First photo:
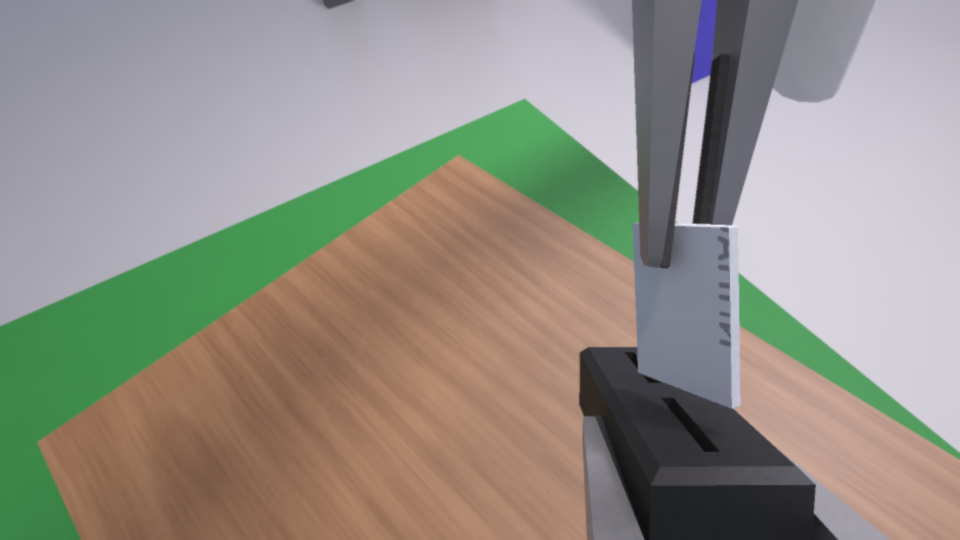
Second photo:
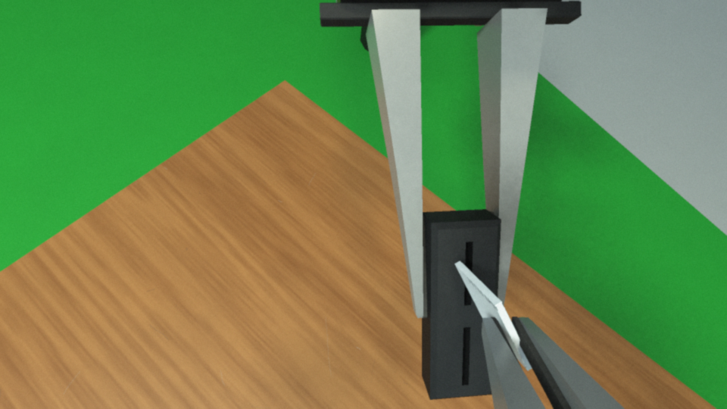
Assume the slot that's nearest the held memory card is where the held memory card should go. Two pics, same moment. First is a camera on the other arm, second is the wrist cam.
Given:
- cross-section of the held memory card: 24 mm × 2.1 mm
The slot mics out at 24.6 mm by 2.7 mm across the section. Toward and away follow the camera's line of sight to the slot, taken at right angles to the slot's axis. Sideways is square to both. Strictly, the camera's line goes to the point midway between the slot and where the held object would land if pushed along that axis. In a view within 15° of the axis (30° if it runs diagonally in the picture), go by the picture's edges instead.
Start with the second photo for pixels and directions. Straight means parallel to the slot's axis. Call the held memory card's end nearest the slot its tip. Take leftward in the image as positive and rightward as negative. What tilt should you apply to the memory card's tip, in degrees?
-3.5°
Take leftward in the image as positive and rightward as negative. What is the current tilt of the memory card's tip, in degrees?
3.5°
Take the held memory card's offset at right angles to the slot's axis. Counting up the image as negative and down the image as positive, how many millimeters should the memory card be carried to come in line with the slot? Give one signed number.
-3.7 mm
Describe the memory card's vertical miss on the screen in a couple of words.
Too far down
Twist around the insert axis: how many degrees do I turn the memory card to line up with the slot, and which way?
26.7°, clockwise
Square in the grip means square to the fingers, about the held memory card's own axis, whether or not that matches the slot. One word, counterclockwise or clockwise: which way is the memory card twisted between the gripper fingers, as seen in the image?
counterclockwise
